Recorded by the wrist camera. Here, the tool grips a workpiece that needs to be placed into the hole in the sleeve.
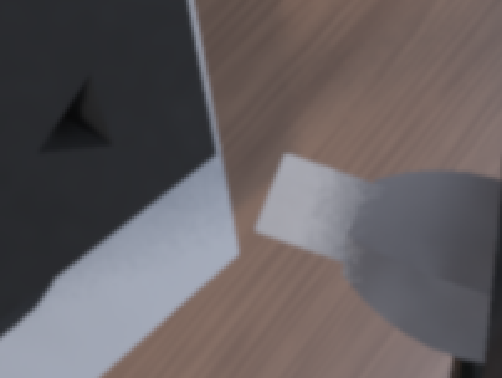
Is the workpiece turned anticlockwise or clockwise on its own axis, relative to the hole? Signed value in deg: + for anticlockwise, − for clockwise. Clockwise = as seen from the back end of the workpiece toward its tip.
0

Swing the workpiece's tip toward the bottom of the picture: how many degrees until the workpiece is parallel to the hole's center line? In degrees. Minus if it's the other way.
-10

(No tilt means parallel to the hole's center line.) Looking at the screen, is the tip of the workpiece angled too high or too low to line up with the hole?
Too low

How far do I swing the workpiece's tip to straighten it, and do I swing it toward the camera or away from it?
13°, away from the camera

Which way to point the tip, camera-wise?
Away from the camera.

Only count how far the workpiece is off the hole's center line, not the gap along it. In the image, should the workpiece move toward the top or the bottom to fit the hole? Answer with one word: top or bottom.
bottom

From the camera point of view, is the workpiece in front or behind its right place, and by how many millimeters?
Behind, 3.0 mm

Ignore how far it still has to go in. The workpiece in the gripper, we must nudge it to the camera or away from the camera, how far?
To the camera, 3.0 mm.

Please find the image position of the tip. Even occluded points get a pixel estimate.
(274, 197)

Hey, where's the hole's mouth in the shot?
(81, 124)

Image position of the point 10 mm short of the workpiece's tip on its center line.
(426, 250)

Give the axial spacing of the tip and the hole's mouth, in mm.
12.4 mm

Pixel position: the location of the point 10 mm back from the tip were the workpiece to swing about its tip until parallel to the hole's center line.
(407, 271)

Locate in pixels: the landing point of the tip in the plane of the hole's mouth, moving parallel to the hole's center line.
(127, 115)

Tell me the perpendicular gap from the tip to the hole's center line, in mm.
3.6 mm
